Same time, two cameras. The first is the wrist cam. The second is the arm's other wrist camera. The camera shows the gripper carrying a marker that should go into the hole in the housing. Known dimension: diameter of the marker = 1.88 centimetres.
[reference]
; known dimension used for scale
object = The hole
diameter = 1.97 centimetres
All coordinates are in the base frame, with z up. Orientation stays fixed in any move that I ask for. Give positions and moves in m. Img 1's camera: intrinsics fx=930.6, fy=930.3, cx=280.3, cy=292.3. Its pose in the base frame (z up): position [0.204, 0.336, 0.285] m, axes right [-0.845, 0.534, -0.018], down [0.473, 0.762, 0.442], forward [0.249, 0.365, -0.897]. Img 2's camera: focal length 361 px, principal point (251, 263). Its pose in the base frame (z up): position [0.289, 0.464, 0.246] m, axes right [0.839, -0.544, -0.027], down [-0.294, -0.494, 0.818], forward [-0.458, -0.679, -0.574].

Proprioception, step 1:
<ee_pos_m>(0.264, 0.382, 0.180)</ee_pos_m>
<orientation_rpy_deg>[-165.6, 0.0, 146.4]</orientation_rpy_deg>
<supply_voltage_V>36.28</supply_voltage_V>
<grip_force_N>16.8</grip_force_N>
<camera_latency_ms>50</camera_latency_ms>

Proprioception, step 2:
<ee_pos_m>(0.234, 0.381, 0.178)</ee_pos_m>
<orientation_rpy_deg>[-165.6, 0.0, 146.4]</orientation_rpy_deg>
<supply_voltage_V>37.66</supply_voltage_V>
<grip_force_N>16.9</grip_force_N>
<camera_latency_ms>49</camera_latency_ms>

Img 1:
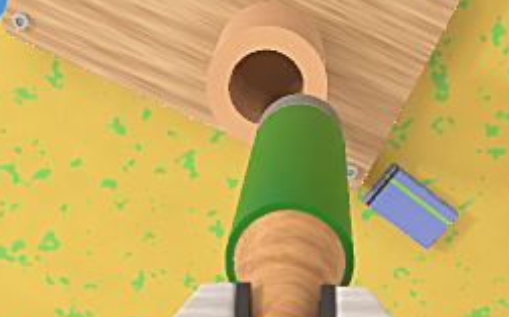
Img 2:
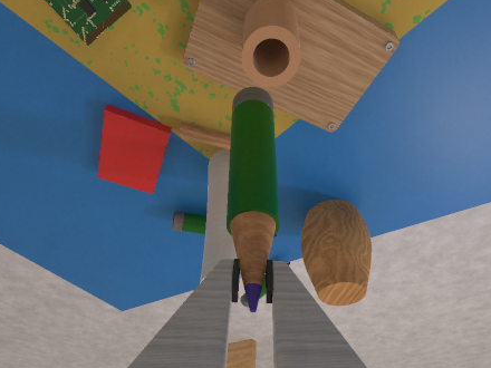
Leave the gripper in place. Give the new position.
(0.234, 0.381, 0.178)
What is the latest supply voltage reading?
37.66 V
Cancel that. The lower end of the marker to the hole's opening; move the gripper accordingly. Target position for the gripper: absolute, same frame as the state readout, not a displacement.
(0.241, 0.377, 0.135)
